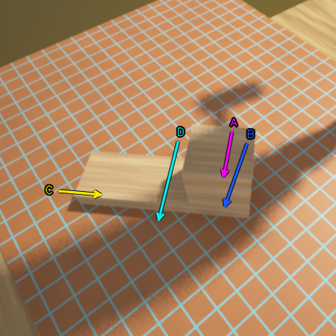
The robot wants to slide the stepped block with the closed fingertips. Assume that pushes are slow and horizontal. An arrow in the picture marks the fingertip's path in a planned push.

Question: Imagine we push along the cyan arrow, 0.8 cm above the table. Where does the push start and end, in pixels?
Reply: From (177, 142) to (158, 219)

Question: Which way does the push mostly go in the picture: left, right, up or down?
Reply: down

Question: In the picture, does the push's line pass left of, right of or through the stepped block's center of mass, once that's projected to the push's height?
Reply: Left of it

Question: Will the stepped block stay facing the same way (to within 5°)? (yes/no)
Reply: no
